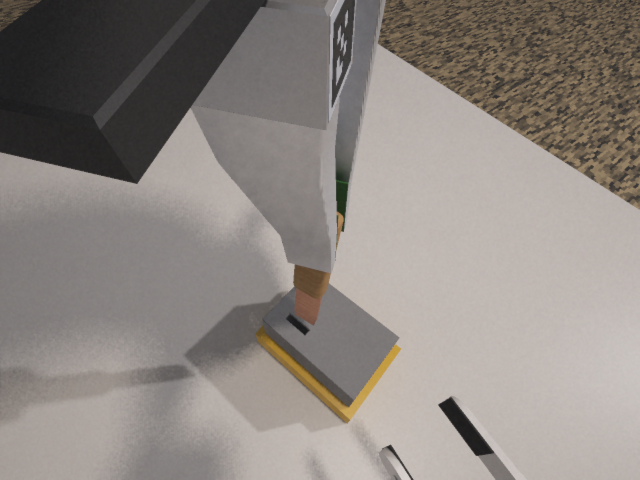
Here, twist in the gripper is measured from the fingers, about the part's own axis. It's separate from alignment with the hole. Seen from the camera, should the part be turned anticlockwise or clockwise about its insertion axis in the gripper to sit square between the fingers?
Anticlockwise

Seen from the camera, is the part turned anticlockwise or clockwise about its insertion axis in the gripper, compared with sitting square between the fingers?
Clockwise

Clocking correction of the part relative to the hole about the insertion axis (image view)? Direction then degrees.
CW 9 deg

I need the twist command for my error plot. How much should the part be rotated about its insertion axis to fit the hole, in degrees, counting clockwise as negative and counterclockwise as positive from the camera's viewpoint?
-9°

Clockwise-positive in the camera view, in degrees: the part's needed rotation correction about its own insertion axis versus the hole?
9°

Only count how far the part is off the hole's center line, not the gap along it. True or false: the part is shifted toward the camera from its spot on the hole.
True

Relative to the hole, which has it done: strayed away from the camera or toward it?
toward

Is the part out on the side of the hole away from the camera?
No

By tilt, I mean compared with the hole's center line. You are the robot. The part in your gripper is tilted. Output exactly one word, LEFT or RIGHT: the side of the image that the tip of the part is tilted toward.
LEFT

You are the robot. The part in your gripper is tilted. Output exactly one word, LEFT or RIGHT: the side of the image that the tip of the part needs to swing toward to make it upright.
RIGHT

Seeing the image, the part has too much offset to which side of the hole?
The right

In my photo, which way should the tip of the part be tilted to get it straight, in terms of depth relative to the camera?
Away from the camera

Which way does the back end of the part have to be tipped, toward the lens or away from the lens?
Toward the lens
